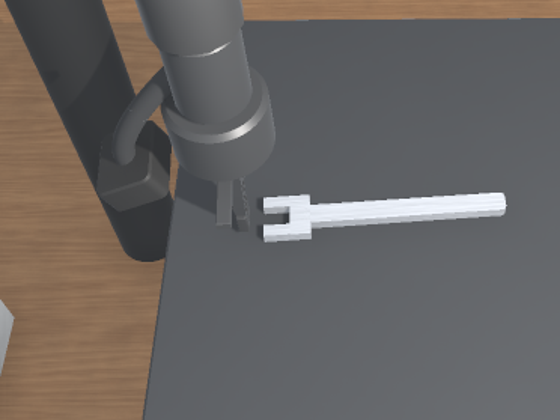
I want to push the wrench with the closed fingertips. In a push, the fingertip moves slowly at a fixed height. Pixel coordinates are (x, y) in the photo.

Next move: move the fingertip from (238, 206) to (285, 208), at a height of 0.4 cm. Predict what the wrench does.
It slides along with almost no turn.
